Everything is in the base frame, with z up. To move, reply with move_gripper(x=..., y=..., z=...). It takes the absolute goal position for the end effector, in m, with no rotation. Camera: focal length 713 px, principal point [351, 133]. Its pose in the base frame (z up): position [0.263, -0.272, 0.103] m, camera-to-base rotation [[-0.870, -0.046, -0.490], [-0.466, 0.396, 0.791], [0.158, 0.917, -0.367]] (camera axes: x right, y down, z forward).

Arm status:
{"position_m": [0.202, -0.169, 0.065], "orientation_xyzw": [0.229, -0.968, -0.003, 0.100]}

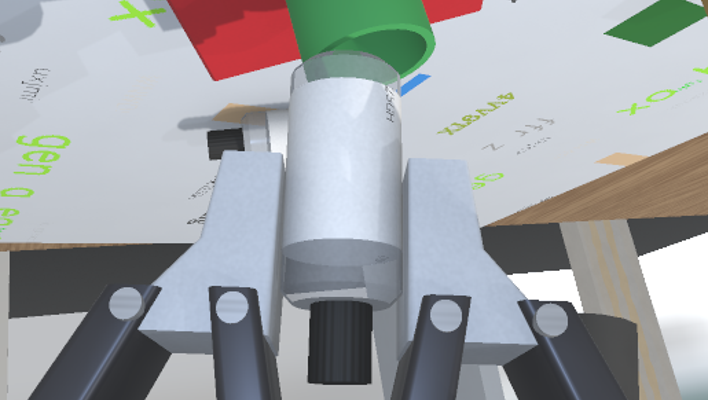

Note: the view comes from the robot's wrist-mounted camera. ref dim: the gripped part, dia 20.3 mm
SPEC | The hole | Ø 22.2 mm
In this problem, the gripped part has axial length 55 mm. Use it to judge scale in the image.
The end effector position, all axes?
[0.202, -0.169, 0.065]

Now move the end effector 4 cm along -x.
move_gripper(x=0.162, y=-0.169, z=0.065)

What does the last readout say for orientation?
[0.229, -0.968, -0.003, 0.100]
